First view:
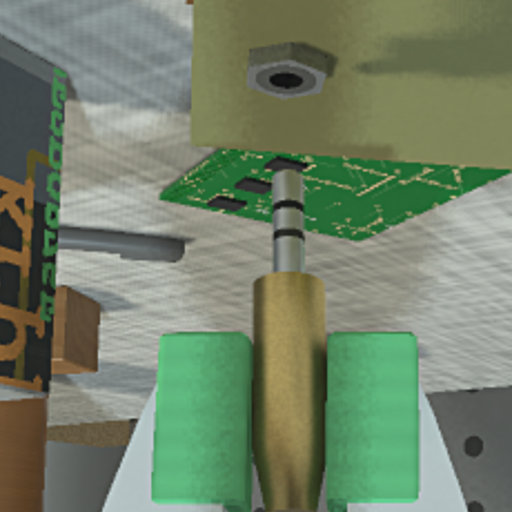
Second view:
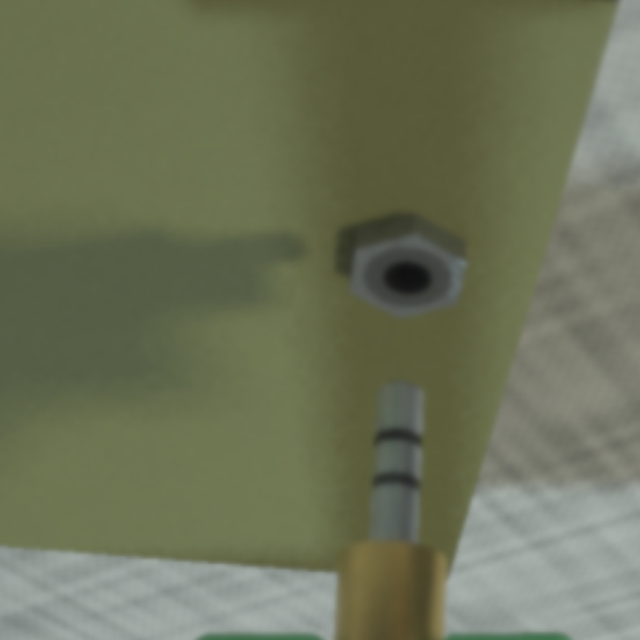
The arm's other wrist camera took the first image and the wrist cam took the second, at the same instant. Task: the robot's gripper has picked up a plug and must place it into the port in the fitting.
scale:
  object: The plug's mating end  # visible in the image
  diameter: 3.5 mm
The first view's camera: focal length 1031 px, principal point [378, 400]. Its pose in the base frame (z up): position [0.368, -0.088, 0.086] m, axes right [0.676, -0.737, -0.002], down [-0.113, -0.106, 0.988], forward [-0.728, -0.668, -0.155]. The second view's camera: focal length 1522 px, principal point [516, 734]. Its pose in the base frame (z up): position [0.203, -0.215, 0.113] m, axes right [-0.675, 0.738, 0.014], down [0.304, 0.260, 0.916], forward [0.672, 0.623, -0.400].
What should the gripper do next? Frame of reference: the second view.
Tilt the plug's back end 9° to the near side, pivoting on its tip. Move the plug 0.7 mm to the far side. Then guide it straight in.
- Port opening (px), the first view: [286, 80]
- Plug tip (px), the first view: [287, 174]
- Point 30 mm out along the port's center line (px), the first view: [281, 335]
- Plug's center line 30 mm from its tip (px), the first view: [290, 426]
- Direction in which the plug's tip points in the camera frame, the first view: [-0.04, -0.95, 0.31]
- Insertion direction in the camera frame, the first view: [0.00, -0.99, 0.16]
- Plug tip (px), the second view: [400, 387]
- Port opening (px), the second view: [407, 277]
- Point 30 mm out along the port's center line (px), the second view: [401, 611]
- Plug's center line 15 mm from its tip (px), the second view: [392, 573]
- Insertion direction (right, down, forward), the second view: [-0.01, -0.92, 0.40]
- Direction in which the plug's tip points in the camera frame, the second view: [0.02, -0.97, 0.25]
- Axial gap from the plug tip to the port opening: 11.1 mm
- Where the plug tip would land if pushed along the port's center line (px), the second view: [403, 271]
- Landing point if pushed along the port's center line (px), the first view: [289, 83]

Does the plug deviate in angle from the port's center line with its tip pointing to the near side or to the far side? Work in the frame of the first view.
Far side
